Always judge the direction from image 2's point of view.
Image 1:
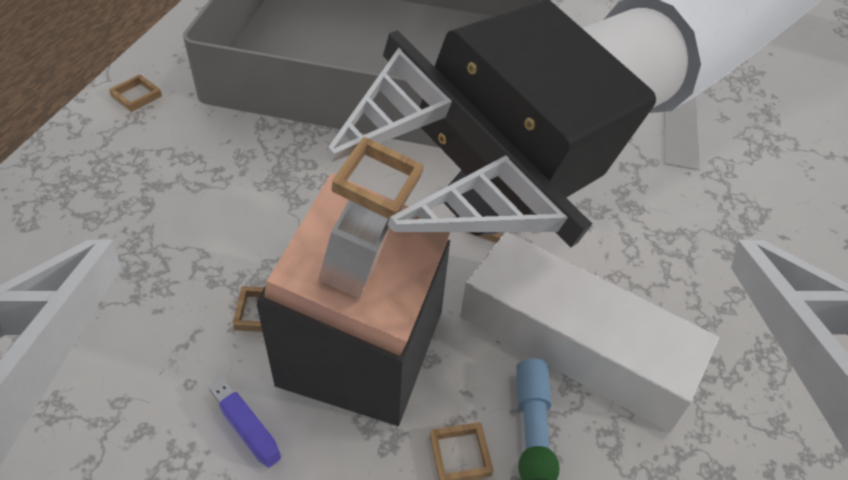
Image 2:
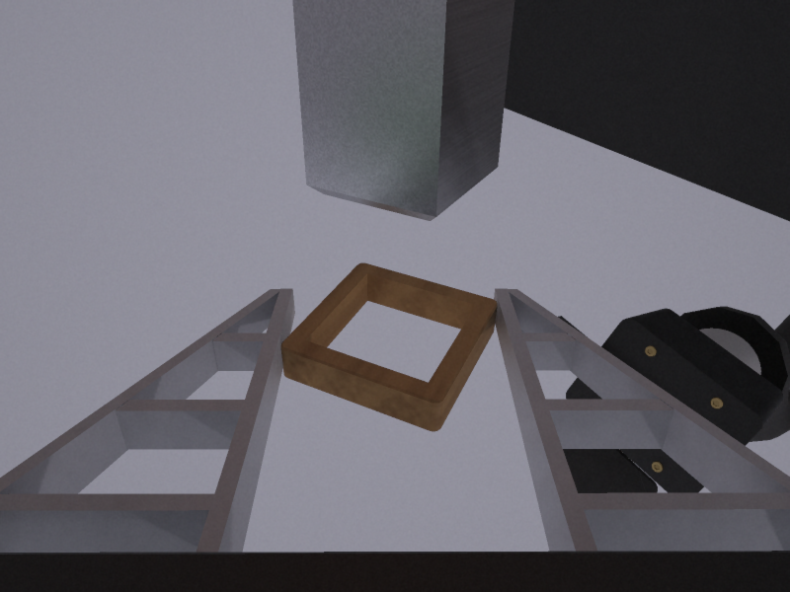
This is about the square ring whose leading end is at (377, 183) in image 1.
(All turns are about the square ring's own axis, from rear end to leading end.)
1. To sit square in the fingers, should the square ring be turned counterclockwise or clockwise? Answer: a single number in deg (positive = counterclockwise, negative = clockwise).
26
